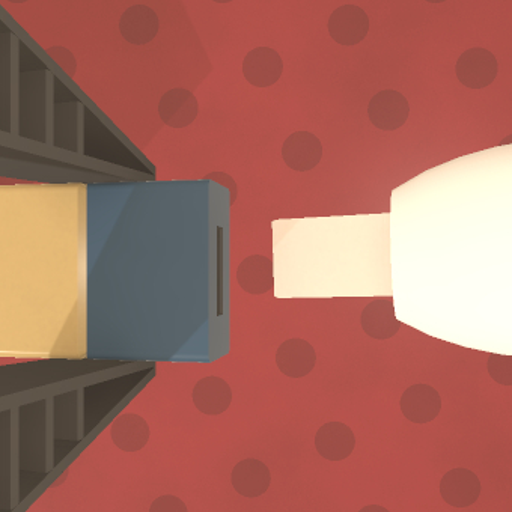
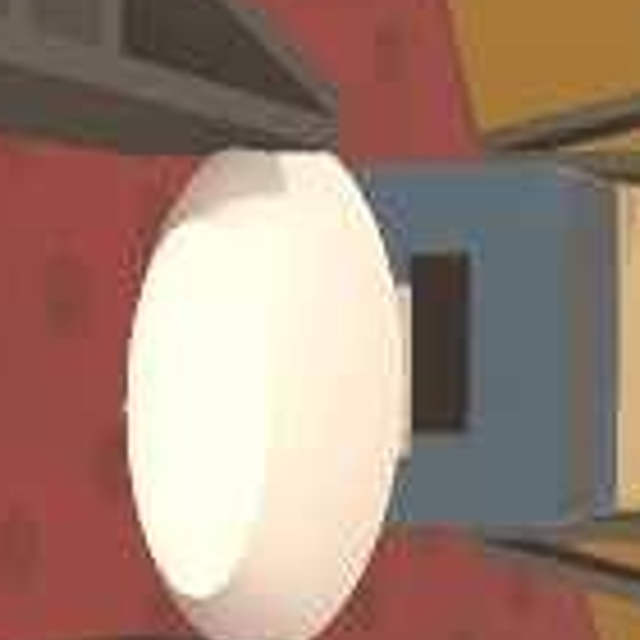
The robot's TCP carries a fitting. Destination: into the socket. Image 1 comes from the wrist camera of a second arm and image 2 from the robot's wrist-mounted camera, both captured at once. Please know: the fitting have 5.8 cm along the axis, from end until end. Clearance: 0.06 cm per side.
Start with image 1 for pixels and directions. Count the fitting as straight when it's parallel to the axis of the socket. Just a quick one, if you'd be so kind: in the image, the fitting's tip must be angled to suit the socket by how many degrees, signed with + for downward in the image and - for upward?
-1.9°
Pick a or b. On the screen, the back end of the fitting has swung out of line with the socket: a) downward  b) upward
b
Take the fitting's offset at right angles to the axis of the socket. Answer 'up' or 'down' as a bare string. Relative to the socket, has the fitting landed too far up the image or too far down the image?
up
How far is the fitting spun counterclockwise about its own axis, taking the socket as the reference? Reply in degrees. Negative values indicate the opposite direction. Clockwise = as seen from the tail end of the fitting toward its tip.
0.0
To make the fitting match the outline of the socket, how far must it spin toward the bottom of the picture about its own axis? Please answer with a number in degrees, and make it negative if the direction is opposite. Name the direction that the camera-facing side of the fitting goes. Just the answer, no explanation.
0.0
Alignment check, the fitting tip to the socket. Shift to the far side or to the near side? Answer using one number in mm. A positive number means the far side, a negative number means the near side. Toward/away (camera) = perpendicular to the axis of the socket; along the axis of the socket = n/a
-0.8
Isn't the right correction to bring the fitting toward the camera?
Yes
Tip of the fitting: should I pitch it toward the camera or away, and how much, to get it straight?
Toward, 10.0°
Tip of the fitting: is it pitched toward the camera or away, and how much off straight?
Away, 10.0°
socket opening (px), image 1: [219, 271]
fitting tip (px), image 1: [276, 259]
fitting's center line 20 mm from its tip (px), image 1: [415, 253]
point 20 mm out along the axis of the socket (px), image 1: [356, 271]
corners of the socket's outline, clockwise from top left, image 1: [217, 228], [222, 229], [222, 312], [217, 313]
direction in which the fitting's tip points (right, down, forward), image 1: [-0.90, 0.03, 0.43]
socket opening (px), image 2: [436, 344]
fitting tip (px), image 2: [388, 368]
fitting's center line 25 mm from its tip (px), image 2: [322, 382]
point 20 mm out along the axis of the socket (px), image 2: [341, 341]
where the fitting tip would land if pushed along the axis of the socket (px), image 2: [426, 369]
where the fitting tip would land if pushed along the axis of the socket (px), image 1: [220, 259]
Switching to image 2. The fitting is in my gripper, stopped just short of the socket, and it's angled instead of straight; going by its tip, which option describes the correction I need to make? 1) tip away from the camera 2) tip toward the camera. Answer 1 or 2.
2
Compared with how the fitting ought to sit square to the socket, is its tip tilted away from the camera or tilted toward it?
Away from the camera
